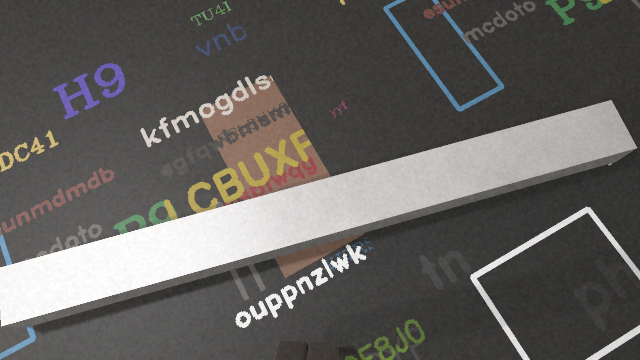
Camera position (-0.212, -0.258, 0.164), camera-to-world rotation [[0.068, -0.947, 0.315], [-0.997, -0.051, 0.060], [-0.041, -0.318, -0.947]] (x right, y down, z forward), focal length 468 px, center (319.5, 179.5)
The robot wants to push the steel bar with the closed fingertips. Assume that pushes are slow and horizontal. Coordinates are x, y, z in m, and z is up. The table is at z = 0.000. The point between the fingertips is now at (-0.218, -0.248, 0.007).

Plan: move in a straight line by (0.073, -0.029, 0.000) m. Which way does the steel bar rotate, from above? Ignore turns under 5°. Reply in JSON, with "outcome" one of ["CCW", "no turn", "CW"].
{"outcome": "CCW"}

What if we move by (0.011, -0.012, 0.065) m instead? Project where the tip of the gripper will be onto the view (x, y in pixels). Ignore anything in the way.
(352, 310)

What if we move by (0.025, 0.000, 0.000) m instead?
(314, 274)

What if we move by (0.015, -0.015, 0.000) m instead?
(358, 309)
